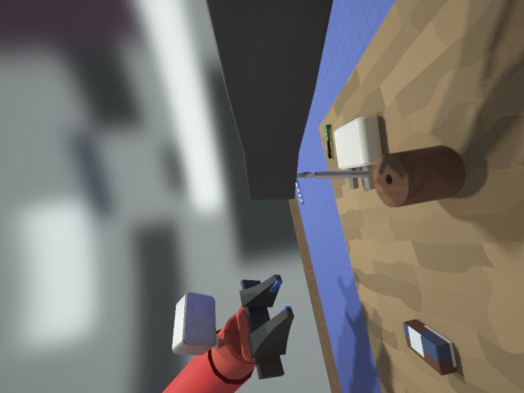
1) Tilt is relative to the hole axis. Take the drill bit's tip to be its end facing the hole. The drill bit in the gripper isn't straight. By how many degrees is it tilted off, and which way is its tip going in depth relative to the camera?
7°, tip toward the camera
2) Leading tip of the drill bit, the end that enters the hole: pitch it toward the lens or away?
Away
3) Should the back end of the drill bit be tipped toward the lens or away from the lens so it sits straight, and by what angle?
Toward the lens, 7°
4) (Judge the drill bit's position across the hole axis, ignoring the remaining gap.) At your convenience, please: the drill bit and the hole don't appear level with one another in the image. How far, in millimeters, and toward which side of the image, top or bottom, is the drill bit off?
Toward the top, 4 mm
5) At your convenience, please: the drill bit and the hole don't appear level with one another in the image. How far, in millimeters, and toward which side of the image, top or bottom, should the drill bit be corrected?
Toward the bottom, 4 mm
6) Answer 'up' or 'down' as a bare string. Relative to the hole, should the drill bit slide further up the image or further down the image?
down
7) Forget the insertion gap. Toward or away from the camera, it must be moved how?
Toward the camera
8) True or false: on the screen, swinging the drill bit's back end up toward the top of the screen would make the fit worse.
True
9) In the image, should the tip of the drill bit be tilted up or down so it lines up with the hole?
up
